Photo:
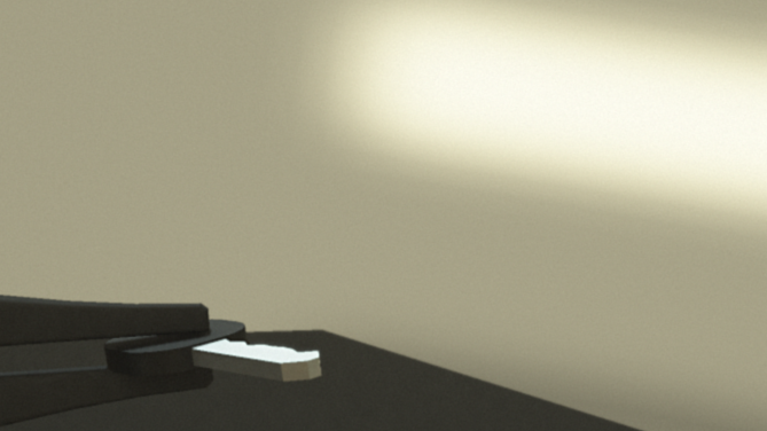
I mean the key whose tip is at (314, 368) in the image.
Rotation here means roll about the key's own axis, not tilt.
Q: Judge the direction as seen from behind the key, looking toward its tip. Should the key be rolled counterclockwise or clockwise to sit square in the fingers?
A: Counterclockwise
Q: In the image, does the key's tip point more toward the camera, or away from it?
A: Toward
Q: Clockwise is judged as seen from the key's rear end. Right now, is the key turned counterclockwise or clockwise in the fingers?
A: Clockwise
